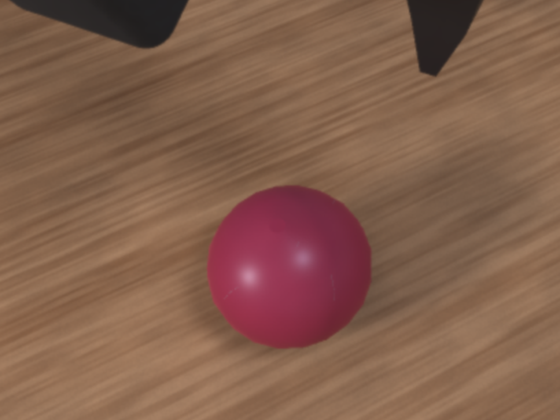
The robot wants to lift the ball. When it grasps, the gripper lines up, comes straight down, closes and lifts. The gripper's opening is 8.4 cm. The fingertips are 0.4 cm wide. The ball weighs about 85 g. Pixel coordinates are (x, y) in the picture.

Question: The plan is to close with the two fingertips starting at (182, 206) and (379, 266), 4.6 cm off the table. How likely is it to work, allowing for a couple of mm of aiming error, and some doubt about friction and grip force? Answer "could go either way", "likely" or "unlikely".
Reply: could go either way
